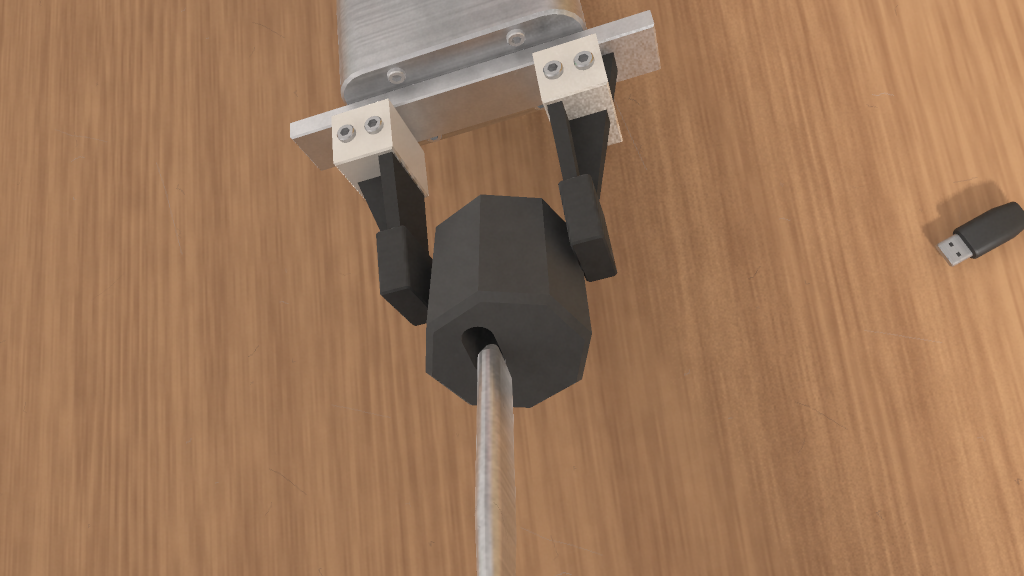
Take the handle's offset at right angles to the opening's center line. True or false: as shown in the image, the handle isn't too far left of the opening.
True
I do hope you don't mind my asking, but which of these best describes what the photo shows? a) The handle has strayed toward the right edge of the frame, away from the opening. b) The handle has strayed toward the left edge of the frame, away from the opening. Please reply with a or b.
a
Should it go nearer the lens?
No
